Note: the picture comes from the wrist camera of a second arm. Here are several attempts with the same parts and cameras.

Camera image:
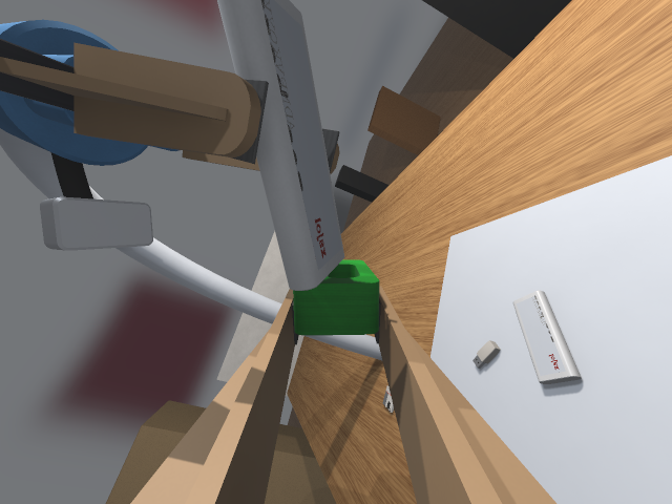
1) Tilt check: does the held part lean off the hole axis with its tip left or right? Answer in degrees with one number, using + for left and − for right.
-10
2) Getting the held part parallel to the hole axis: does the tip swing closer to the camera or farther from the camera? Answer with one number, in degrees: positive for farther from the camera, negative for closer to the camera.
-10
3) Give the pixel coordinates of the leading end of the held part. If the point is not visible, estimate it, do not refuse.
(320, 271)

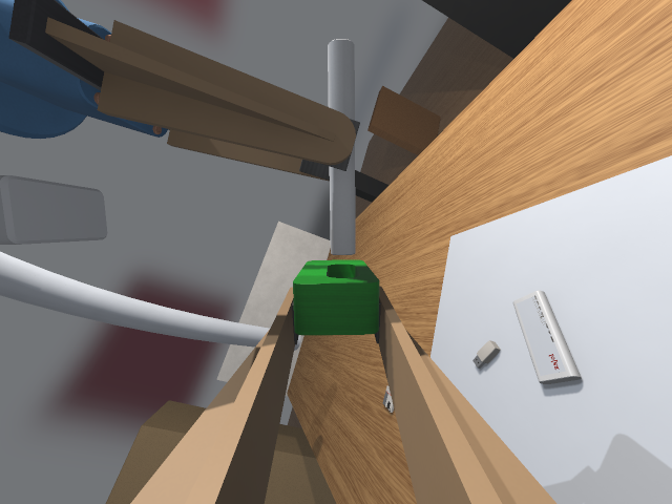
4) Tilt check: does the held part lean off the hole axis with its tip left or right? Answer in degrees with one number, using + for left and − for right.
0
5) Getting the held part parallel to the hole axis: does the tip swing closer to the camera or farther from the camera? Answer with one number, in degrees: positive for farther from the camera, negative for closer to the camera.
0
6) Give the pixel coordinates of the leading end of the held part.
(342, 251)

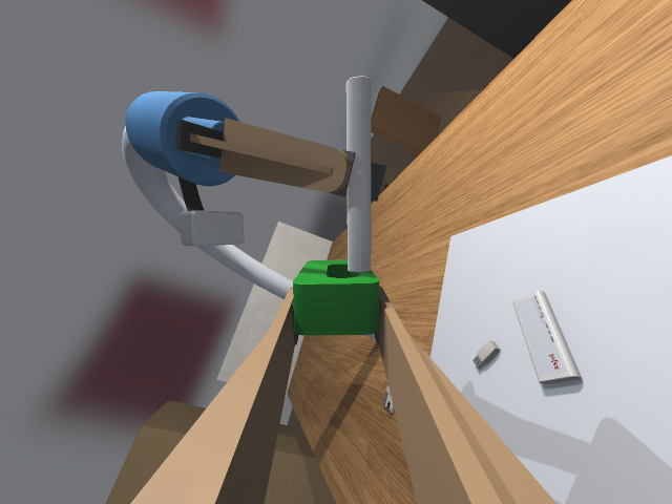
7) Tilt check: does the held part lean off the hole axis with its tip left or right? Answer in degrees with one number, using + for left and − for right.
0
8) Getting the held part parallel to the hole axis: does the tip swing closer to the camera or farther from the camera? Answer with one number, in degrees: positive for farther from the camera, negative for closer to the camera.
0
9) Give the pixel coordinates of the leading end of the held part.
(360, 266)

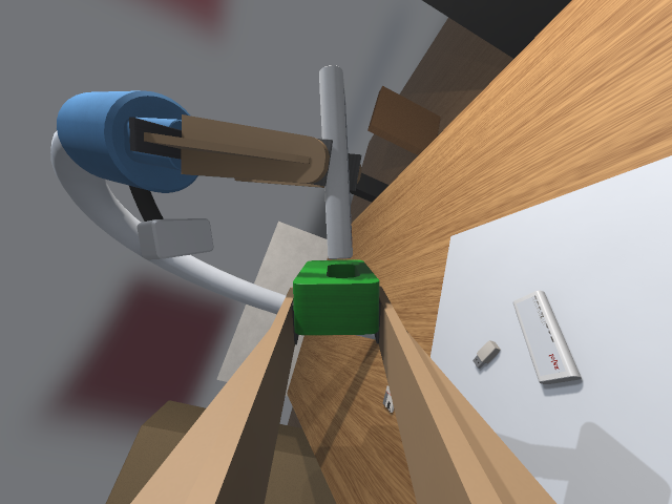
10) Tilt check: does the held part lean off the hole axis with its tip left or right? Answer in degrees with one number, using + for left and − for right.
-2
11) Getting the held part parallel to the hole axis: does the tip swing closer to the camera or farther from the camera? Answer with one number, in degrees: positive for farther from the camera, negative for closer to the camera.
5
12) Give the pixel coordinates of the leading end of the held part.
(341, 257)

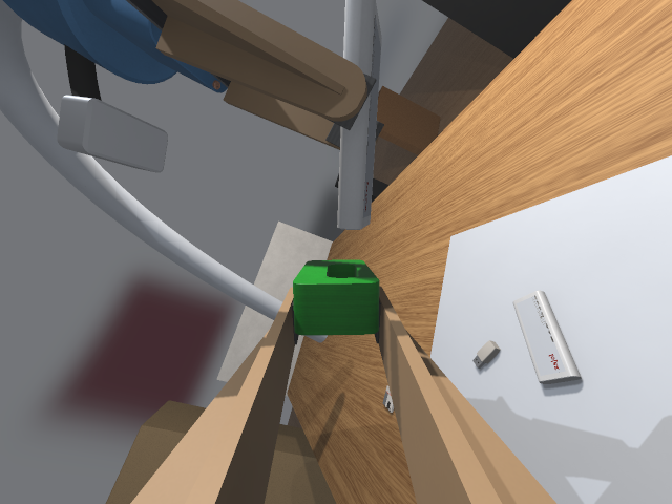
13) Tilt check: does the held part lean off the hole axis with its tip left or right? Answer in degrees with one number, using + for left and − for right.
3
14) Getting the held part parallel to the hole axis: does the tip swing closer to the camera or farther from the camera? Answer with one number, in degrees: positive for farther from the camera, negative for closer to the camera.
-6
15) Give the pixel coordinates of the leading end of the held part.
(355, 225)

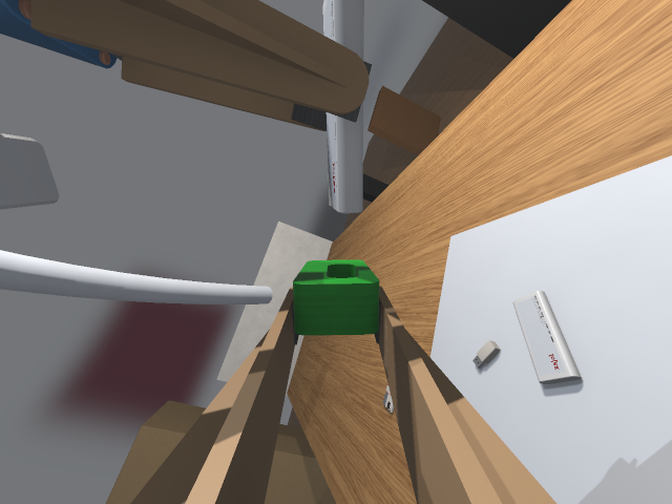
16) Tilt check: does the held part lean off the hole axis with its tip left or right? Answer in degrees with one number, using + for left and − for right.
0
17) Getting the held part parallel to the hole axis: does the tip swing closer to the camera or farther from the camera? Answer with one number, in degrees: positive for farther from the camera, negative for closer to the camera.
-11
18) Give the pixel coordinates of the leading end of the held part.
(344, 208)

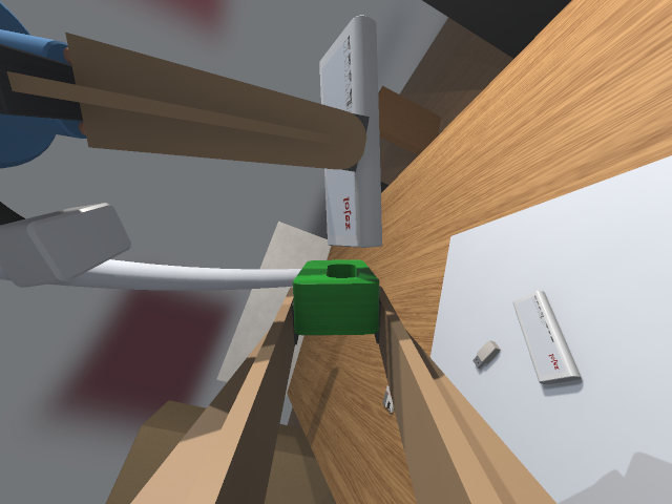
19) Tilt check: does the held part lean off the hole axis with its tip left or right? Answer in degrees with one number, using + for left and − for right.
-2
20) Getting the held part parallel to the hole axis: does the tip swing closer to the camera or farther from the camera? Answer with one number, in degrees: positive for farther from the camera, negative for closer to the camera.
1
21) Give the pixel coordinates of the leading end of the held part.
(352, 245)

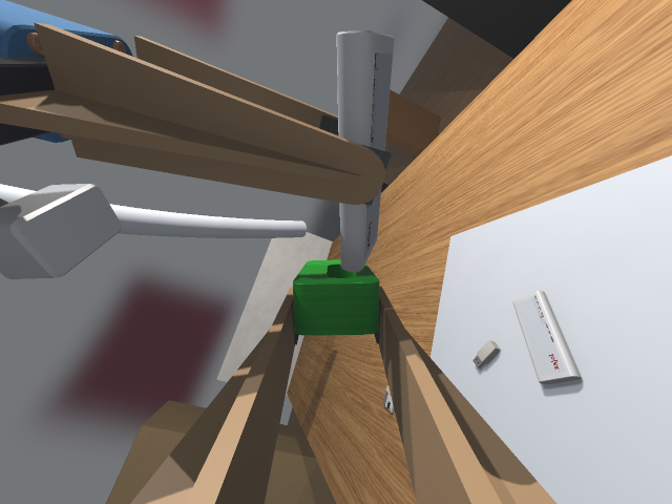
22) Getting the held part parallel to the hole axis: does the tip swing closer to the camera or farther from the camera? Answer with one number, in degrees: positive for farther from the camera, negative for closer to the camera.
-31
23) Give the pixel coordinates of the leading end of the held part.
(360, 251)
